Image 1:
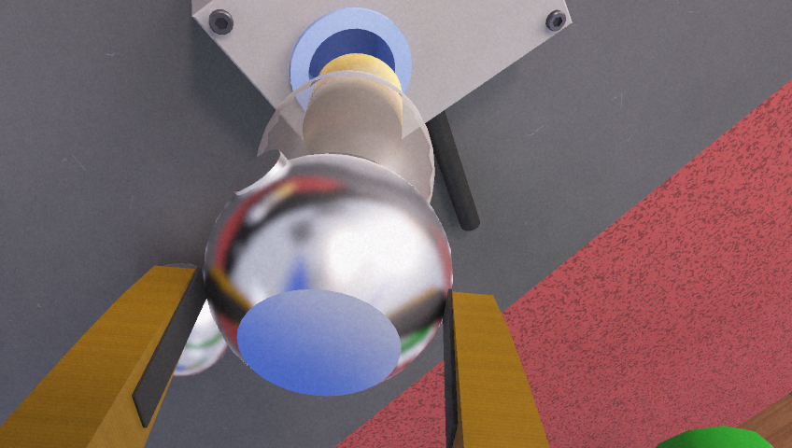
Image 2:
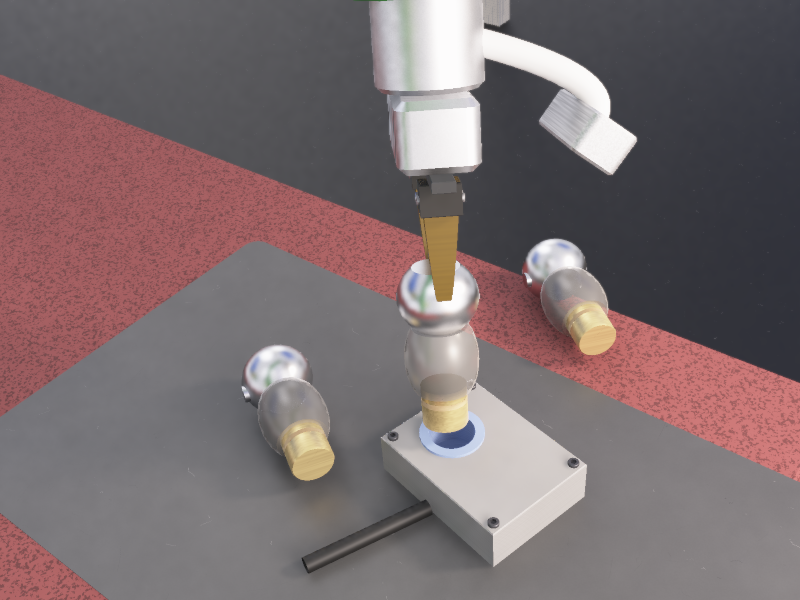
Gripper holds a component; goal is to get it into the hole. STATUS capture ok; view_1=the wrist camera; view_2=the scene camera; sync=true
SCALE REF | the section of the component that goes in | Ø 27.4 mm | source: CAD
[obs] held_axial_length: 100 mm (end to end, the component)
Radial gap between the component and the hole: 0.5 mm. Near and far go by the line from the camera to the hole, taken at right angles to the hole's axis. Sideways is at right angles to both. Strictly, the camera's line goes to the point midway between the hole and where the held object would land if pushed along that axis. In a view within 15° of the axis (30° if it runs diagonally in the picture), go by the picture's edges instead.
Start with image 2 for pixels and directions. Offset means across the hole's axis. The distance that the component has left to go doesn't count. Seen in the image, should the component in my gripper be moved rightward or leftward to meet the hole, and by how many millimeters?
Rightward, 3 mm
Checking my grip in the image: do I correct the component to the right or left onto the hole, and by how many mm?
Right, 3 mm
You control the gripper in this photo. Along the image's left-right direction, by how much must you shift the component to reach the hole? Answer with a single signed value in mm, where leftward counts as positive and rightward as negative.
-3 mm
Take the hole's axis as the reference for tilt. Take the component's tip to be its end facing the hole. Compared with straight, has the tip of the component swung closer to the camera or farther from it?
closer
